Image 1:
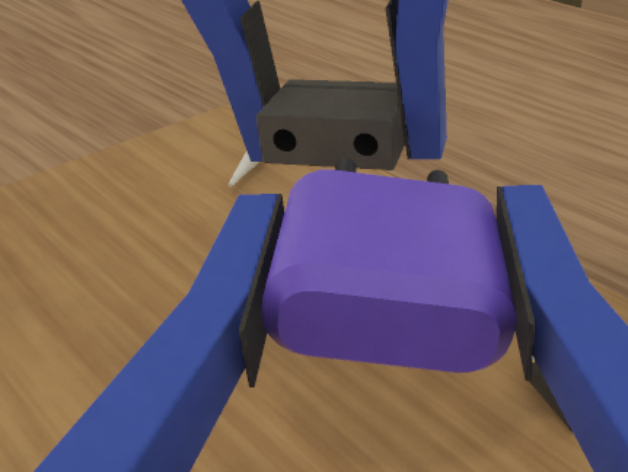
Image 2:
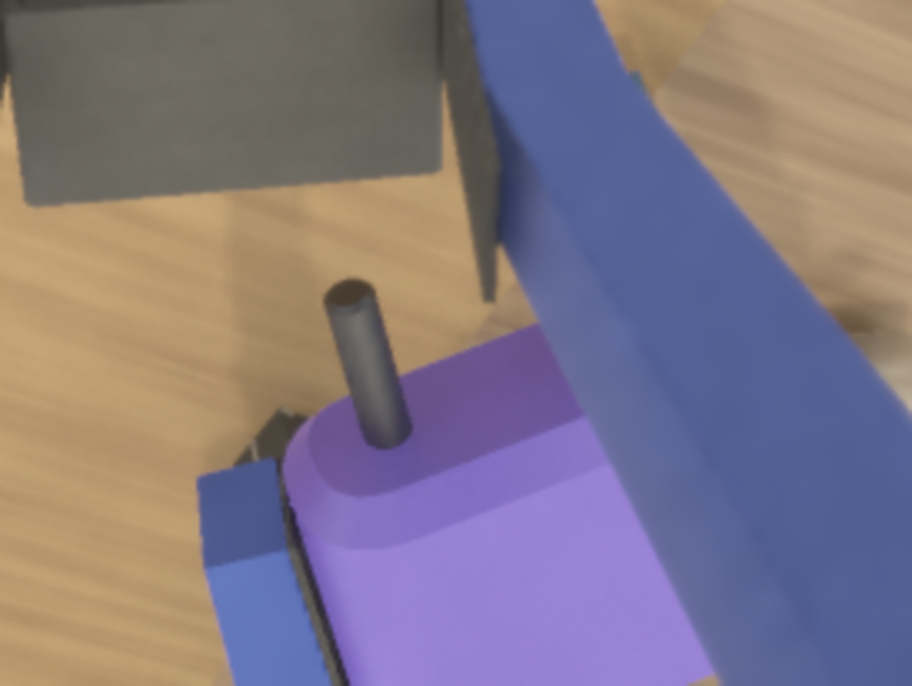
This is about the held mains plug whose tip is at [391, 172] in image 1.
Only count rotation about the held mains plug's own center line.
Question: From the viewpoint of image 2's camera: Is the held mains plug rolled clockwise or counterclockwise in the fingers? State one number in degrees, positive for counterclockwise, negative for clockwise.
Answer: 10

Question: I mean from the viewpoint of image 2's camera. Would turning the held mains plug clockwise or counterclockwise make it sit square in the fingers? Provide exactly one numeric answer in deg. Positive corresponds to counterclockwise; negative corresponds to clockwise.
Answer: -10

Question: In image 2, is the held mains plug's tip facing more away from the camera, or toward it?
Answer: Toward
